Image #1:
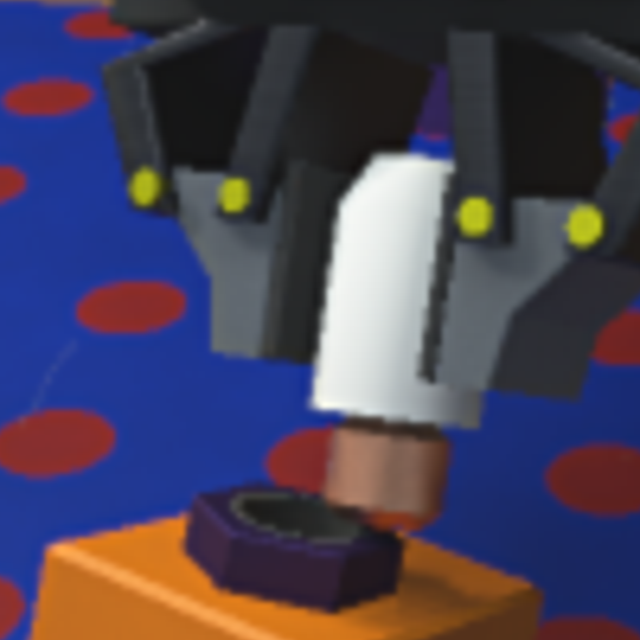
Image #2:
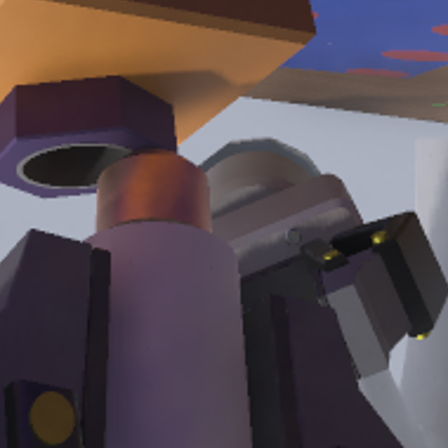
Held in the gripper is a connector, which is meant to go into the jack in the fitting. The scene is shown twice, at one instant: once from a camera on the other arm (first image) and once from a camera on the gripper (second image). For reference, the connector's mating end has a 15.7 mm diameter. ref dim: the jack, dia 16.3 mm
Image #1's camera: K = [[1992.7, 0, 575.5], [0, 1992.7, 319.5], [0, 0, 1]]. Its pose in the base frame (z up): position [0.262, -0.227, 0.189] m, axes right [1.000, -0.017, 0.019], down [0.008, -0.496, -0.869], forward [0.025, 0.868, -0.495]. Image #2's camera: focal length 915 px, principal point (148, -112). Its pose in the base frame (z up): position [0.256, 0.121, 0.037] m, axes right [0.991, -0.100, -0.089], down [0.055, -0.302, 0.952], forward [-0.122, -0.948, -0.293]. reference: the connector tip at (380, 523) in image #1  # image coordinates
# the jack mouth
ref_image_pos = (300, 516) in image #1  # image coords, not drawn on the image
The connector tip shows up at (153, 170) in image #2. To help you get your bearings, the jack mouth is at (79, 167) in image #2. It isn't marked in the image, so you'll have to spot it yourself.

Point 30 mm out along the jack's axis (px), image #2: (89, 405)
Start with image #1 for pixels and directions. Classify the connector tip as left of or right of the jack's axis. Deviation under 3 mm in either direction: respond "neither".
Right
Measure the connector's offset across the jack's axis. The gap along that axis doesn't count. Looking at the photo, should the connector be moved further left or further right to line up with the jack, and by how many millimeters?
Further left, 10 mm
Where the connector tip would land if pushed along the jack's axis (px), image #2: (152, 161)
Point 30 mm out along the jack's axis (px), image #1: (345, 294)
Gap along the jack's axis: 1 mm
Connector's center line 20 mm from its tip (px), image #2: (153, 311)
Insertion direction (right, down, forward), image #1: [-0.21, 0.96, 0.18]
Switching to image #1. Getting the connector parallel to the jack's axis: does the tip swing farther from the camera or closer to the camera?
Farther
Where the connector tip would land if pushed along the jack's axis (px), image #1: (378, 534)
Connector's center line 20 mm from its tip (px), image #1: (401, 371)
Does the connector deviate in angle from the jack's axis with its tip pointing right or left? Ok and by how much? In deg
4° right
